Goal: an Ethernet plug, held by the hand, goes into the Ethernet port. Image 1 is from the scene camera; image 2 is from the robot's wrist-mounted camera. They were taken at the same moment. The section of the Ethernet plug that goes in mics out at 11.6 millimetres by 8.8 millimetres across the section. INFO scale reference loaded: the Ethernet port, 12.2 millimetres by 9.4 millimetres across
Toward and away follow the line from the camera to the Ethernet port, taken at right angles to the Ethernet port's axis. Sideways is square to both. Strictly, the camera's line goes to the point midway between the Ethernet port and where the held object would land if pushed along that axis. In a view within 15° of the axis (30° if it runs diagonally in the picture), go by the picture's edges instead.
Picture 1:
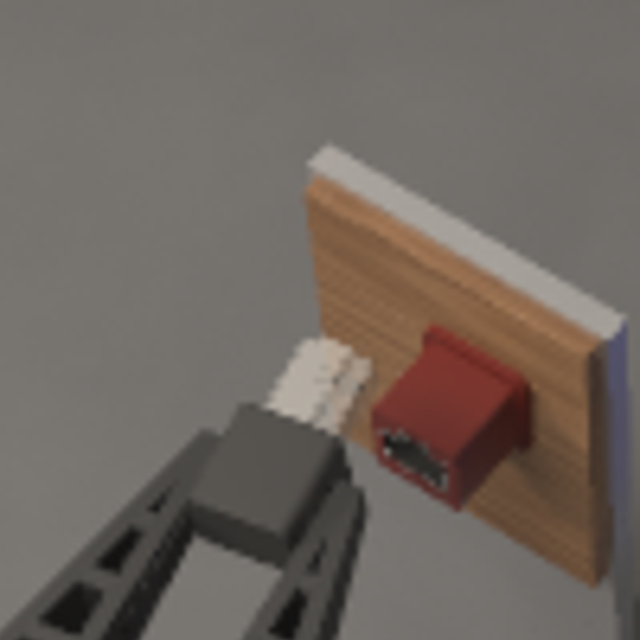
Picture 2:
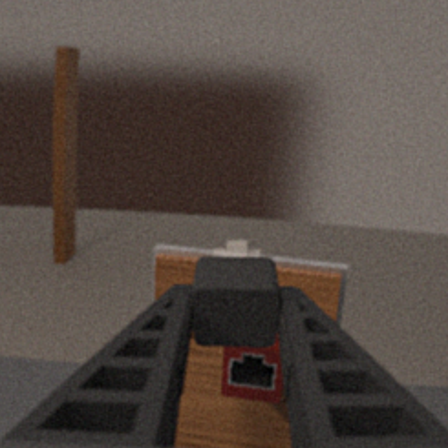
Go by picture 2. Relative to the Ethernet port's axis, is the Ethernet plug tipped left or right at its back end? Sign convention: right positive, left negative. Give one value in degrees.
+12
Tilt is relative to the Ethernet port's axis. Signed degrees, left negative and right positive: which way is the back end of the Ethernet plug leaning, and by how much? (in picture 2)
+12°
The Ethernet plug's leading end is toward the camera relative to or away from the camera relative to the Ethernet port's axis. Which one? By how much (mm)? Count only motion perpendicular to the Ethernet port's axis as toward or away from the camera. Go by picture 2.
toward, 31 mm
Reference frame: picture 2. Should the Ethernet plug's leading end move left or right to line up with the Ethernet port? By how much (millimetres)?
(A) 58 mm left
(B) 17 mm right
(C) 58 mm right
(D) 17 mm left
B
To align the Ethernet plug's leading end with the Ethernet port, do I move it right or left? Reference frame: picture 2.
right
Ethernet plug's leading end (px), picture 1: (342, 359)
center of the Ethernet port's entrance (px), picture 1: (415, 460)
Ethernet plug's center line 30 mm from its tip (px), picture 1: (252, 518)
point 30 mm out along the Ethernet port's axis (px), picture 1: (299, 591)
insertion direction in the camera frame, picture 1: [0.60, -0.70, 0.40]
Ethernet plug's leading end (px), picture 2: (236, 260)
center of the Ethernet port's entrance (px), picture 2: (252, 374)
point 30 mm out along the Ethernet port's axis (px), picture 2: (231, 427)
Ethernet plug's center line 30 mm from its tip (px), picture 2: (235, 311)
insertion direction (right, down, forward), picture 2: [0.16, -0.31, 0.94]
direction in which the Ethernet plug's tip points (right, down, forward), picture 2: [-0.02, -0.40, 0.92]
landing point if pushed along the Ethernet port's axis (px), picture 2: (242, 252)
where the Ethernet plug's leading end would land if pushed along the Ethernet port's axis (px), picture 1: (377, 321)
